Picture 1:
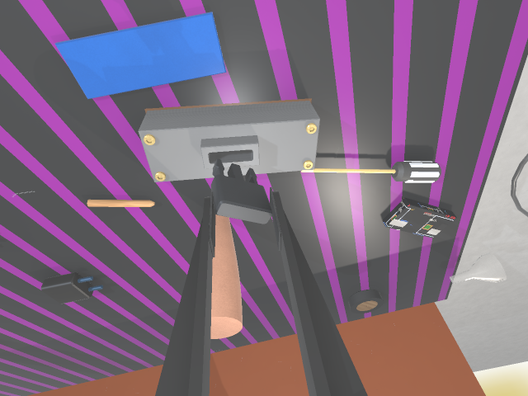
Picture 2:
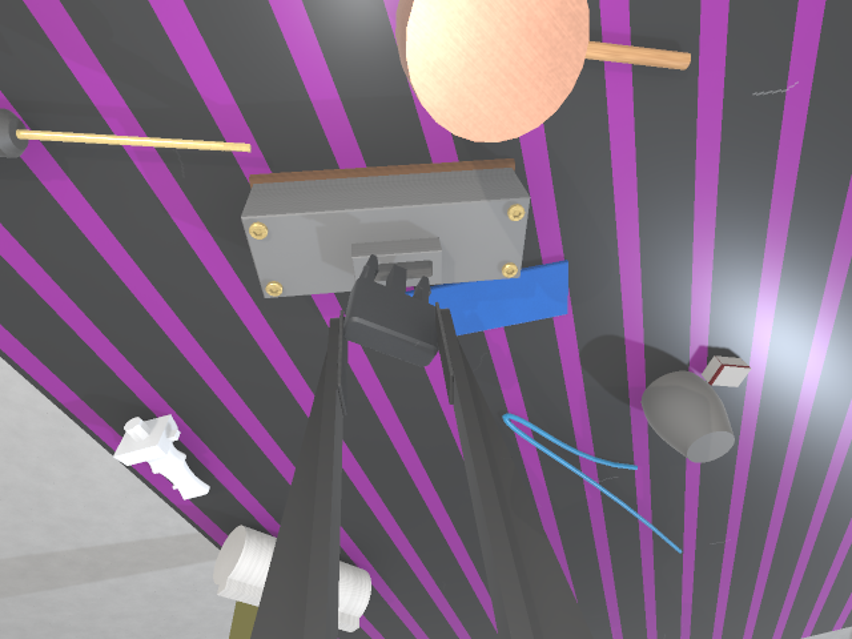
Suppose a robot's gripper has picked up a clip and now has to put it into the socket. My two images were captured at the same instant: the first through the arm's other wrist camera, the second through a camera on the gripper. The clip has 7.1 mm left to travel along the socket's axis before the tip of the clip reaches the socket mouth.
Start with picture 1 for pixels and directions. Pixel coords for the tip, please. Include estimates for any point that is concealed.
(233, 168)

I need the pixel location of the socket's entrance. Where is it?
(231, 156)

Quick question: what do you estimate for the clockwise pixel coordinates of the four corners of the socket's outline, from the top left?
(207, 152), (252, 149), (253, 160), (209, 164)

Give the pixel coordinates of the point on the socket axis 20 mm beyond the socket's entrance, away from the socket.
(231, 175)

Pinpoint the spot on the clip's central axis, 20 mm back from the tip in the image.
(238, 188)

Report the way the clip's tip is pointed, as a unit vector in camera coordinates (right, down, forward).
[-0.22, -0.64, 0.74]

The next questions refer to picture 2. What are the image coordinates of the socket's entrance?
(398, 271)

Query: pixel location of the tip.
(396, 273)

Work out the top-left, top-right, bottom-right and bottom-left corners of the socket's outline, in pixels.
(362, 265), (432, 259), (432, 277), (364, 282)

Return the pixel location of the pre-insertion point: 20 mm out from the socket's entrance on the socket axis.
(402, 301)

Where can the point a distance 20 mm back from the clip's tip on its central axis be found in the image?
(393, 304)

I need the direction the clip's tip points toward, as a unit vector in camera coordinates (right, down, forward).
[0.00, -0.63, 0.78]

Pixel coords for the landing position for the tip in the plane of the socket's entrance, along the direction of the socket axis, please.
(395, 263)

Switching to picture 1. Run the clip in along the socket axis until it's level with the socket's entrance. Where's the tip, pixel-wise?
(233, 162)

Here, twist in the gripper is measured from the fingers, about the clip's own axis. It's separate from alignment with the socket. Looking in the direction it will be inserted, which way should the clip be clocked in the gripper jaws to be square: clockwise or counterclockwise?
Counterclockwise

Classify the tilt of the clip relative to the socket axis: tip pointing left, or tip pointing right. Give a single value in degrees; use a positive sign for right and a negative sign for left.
-7

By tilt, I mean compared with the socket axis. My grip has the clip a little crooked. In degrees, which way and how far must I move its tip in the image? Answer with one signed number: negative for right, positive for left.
-7°

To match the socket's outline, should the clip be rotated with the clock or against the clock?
against

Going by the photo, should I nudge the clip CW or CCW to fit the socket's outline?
Nudge it 28° CCW.

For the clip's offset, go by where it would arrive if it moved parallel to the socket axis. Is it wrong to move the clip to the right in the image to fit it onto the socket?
Yes

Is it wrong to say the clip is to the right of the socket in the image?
No

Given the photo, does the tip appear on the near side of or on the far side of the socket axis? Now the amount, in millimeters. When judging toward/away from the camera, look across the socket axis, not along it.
3.9 mm to the far side

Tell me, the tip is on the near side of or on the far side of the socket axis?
far side

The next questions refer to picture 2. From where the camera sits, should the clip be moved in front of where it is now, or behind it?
behind
